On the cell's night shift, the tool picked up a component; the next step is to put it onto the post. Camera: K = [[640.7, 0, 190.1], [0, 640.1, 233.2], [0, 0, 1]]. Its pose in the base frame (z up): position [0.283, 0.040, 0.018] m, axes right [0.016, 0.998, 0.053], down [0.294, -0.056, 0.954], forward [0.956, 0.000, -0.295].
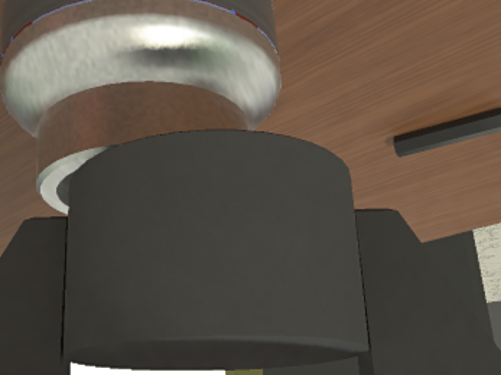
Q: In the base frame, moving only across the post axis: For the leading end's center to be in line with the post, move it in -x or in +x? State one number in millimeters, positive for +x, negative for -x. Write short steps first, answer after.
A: Move right ≈ -11.6 mm, along [0.02, 1.00, 0.00]
Move away from the camera ≈ 14.9 mm, along [1.00, -0.02, 0.00]
x: -11.6 × 0.02 + 14.9 × 1.0 = 14.7 mm
Final answer: 14.7
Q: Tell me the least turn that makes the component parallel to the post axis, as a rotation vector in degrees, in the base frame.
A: [-2, 0, 0]
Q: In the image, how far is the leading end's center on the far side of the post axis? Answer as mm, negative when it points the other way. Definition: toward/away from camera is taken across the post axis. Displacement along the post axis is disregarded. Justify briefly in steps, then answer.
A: Leading end at (209, 190), post at (146, 192)
Gap along the axis ≈ 5.9 mm
Pushed straight on, it lands at (207, 159)
Its miss has a component of 30.4 px towards the camera
Scale that way ≈ 2.04 px/mm
Offset = 30.4 / 2.04 = 14.9 mm
Final answer: -14.9
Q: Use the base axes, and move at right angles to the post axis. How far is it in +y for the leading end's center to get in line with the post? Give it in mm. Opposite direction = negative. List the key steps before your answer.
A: Move right ≈ -11.6 mm, along [0.02, 1.00, 0.00]
Move away from the camera ≈ 14.9 mm, along [1.00, -0.02, 0.00]
y: -11.6 × 1.0 + 14.9 × -0.02 = -11.9 mm
Final answer: -11.9
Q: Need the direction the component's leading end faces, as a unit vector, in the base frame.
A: [0.00, 0.03, -1.00]
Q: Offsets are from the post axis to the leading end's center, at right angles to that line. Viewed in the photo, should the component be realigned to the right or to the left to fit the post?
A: Left
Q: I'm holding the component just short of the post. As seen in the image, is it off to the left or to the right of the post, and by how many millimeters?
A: To the right, 11.6 mm
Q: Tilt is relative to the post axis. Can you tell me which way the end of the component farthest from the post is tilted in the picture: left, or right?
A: Left
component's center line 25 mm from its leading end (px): (214, 335)
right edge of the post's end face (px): (249, 187)
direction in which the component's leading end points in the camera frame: [-0.02, -0.95, 0.30]
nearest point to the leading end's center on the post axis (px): (147, 221)
